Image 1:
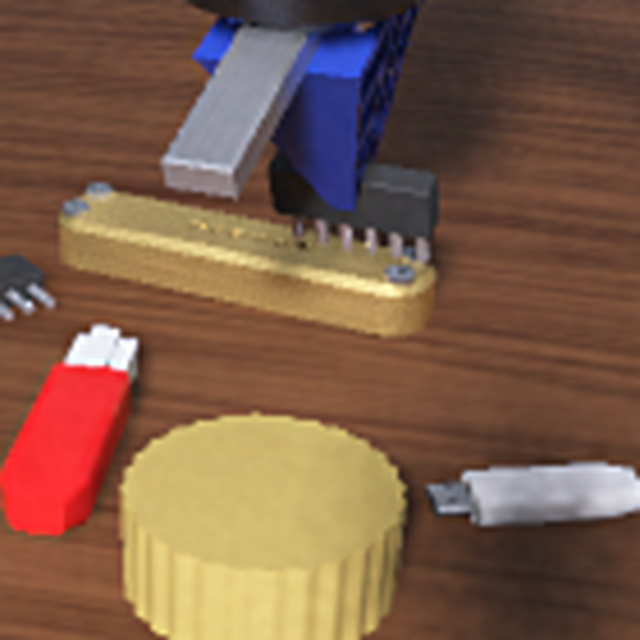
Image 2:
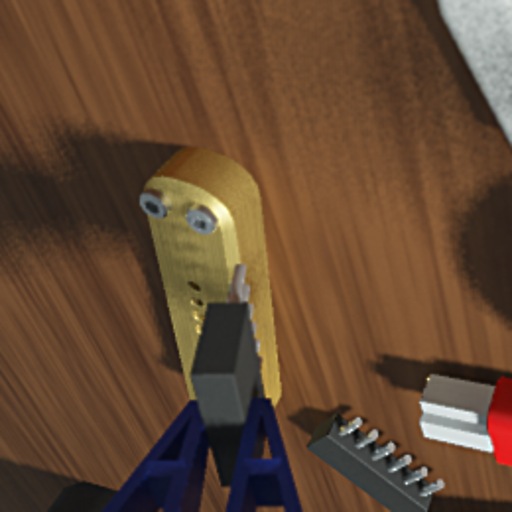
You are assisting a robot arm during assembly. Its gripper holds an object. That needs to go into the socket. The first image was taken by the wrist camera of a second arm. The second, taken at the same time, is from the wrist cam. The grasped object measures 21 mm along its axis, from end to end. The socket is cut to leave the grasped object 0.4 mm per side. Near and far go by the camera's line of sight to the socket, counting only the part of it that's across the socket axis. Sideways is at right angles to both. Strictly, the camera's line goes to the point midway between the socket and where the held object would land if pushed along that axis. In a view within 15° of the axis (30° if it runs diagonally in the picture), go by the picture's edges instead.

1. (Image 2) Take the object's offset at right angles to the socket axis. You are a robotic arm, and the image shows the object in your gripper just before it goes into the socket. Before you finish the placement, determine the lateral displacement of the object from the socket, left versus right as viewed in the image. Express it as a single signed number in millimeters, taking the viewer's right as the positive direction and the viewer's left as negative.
+7 mm
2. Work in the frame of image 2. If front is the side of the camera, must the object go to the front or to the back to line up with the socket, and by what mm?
To the back, 41 mm.
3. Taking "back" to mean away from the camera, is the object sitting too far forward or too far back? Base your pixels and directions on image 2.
too far forward
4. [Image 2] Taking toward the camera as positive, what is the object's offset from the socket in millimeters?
41 mm
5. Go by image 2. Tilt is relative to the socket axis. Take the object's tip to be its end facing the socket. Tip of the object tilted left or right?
Left
